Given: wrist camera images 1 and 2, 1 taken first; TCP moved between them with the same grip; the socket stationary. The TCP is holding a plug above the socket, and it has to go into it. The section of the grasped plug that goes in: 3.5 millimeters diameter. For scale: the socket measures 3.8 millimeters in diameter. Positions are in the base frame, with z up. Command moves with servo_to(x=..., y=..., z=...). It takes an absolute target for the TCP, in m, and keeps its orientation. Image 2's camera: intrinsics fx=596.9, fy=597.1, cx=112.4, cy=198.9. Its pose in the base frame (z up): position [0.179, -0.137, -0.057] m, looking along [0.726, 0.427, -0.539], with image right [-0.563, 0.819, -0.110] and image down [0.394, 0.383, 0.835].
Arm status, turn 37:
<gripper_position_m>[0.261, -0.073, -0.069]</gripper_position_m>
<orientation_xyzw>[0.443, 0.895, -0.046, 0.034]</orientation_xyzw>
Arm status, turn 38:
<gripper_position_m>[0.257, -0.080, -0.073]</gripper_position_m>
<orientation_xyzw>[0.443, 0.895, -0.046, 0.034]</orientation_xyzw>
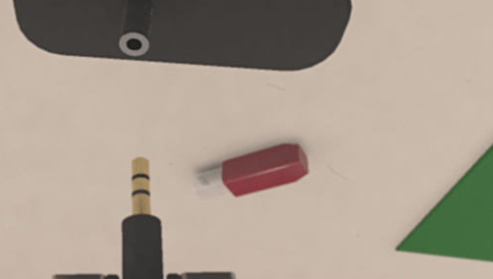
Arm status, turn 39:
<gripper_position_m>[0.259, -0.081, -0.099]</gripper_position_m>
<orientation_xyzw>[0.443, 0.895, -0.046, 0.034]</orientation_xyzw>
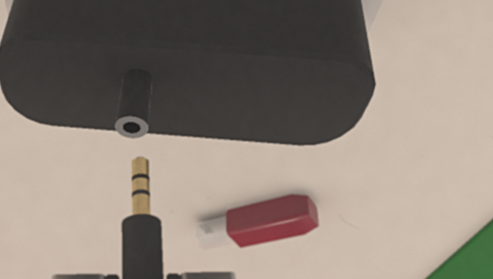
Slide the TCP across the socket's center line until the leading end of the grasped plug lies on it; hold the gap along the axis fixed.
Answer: servo_to(x=0.263, y=-0.082, z=-0.099)
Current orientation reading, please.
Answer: [0.443, 0.895, -0.046, 0.034]
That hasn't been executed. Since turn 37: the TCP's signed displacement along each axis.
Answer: [-0.002, -0.008, -0.030]
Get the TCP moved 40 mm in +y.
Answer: servo_to(x=0.259, y=-0.041, z=-0.099)
